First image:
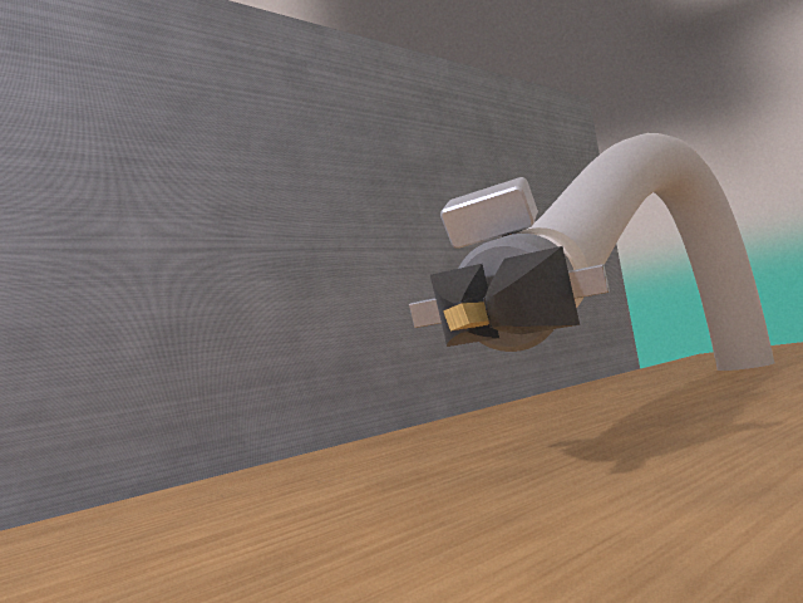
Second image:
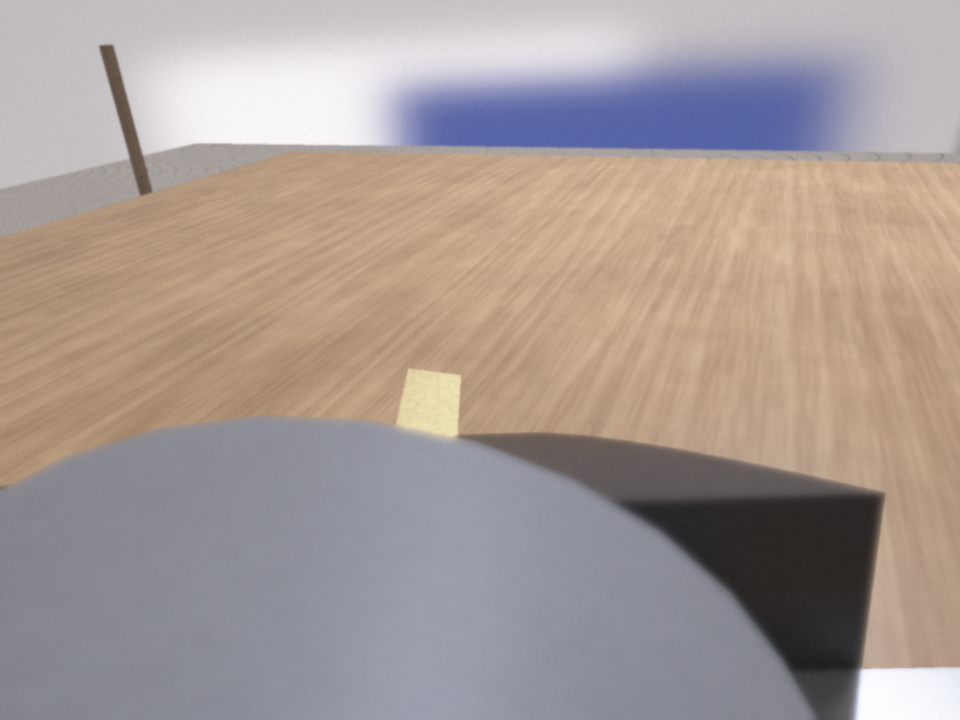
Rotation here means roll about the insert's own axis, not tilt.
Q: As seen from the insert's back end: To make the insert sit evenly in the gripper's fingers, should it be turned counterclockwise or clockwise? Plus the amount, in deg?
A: counterclockwise, 11°
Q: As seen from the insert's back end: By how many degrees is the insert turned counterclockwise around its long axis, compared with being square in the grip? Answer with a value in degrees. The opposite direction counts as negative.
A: -11
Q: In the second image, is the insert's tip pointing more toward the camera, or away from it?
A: away
